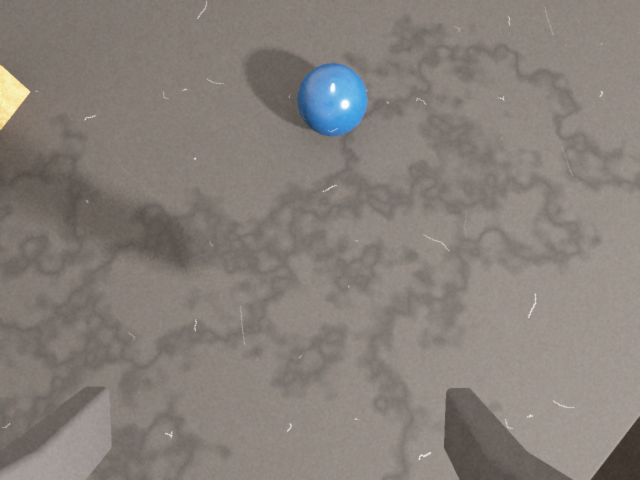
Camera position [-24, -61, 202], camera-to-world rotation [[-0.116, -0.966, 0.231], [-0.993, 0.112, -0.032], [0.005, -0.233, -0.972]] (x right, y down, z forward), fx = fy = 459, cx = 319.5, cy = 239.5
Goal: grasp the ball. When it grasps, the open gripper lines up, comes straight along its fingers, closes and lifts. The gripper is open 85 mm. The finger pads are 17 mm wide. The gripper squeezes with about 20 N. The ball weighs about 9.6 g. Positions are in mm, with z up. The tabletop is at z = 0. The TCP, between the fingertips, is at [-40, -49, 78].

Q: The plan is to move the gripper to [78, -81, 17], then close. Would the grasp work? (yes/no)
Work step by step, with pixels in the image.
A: Open fingertips: [238, 109] and [430, 111]
Their height above the table: 17 mm
Way in: clear.
The fingers overlap it by 12 mm from their tips.
Width at the pads: 29 mm
Once gripped, the pads press on it about 10° from head-on.
Weight: about 9.6 g
Center of mass: [332, 100]
The pads can hold that.
Answer: yes

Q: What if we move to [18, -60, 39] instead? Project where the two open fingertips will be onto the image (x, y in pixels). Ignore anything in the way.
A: [184, 231] and [416, 232]

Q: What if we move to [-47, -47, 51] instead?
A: [142, 432] and [419, 433]
